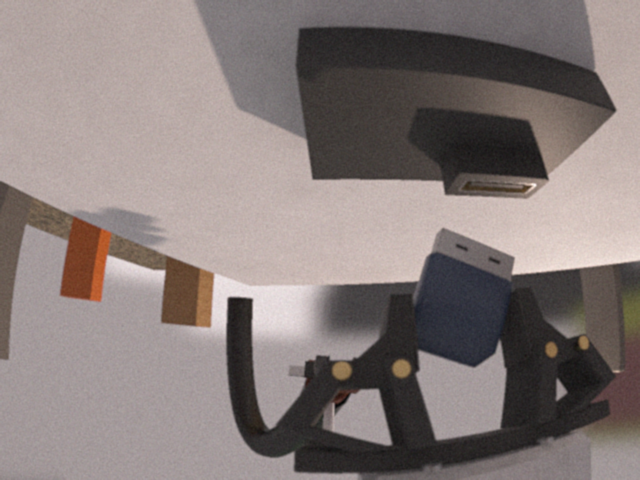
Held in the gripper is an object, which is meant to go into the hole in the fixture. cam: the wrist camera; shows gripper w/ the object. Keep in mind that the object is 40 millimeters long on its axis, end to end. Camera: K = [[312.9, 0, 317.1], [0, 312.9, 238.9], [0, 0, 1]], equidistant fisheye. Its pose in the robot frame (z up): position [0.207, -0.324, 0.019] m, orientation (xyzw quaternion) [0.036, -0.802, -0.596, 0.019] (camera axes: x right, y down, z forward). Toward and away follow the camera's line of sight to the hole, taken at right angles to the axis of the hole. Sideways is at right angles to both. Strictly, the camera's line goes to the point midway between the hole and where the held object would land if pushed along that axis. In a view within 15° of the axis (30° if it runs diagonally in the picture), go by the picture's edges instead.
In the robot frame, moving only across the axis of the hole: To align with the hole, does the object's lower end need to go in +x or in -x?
-x
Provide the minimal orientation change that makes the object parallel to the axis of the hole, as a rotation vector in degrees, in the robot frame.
[3, -21, 0]
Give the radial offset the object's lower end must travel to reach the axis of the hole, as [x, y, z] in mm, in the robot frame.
[-11.5, -4.3, 0.0]
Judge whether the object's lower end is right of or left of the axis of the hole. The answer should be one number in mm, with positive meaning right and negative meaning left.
-12
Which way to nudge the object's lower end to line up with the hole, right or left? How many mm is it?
Right, 12 mm
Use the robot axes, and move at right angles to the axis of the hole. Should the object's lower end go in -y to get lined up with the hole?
Yes
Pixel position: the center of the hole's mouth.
[498, 187]
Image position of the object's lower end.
[476, 245]
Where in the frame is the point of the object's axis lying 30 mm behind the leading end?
[453, 330]
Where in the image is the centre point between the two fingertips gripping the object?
[458, 302]
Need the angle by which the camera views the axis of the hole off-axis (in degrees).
66.7°
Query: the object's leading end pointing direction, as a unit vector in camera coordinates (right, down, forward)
[0.37, -0.89, 0.25]
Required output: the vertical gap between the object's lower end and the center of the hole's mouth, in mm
21 mm
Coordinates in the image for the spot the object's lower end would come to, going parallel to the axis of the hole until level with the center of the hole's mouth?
[467, 189]
